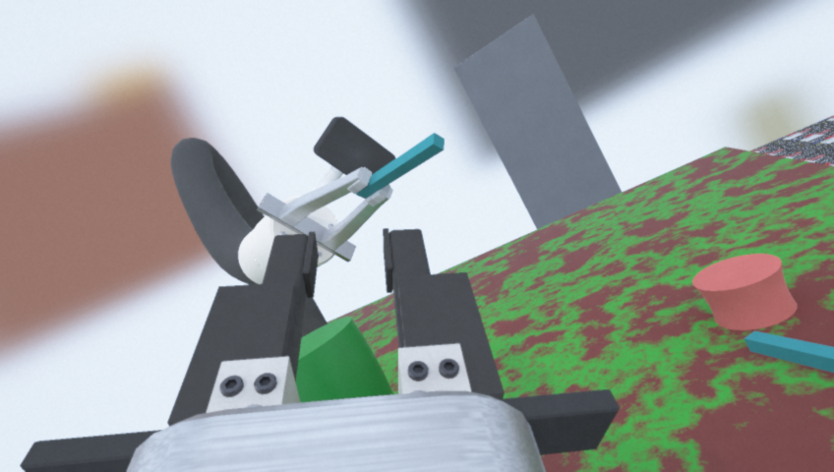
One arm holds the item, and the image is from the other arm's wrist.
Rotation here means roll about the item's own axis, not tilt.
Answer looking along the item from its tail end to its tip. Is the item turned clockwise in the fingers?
Yes
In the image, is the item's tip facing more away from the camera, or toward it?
Toward
